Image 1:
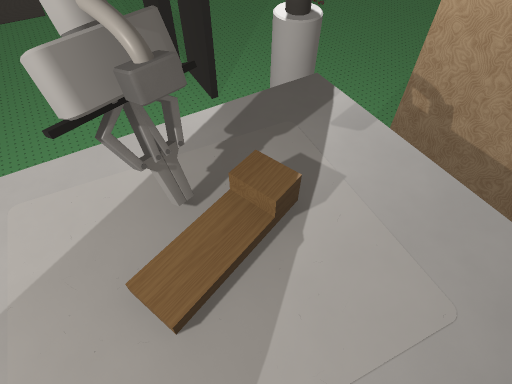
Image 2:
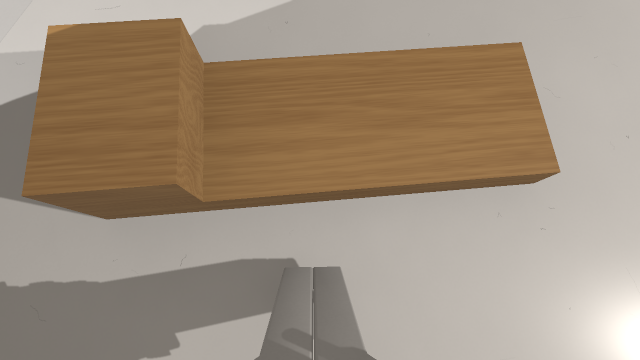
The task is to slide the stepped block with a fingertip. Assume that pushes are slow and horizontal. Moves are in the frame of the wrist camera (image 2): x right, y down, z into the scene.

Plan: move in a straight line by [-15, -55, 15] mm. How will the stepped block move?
It slides along with almost no turn.

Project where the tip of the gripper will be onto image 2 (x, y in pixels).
[273, 131]

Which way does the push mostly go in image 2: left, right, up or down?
up
